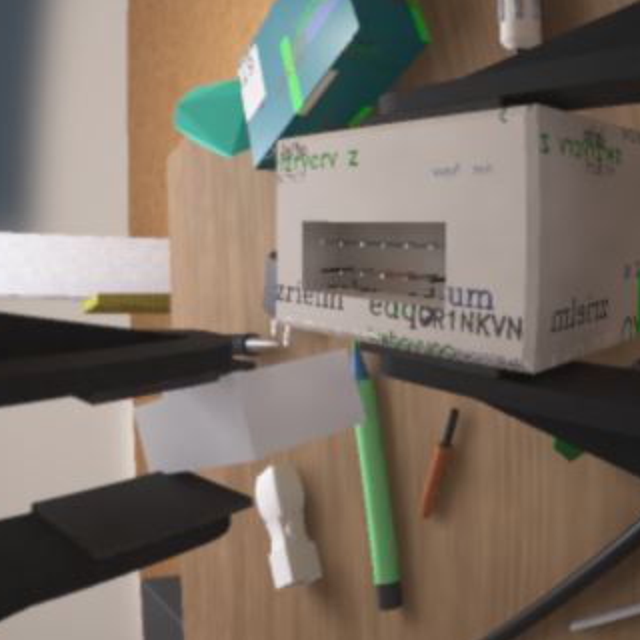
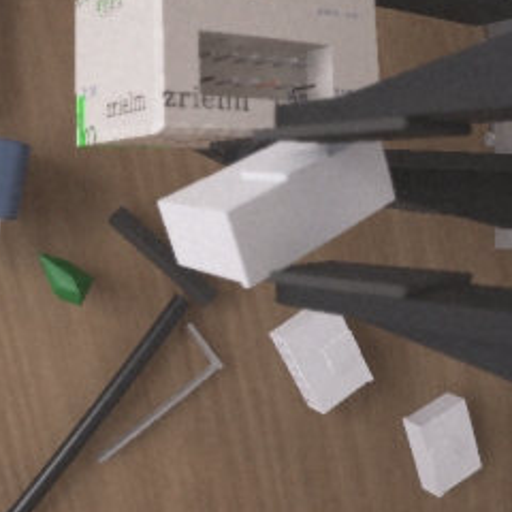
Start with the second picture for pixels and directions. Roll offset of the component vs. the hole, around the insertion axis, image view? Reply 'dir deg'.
ccw 22
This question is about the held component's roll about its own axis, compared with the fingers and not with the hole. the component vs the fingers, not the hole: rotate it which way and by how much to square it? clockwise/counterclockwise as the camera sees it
clockwise, 22°
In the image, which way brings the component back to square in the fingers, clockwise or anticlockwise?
clockwise
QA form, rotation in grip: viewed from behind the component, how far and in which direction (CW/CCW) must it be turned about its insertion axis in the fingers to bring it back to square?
22° CW
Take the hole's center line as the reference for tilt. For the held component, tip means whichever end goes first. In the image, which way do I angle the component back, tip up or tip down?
Tip down
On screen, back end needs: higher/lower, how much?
Higher, 3°
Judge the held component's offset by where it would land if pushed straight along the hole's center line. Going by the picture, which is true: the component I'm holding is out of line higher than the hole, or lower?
lower
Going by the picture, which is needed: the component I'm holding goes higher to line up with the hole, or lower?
higher
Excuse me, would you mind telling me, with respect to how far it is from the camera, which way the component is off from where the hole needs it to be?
Too near the camera
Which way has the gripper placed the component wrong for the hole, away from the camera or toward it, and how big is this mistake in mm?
Toward the camera, 17 mm.
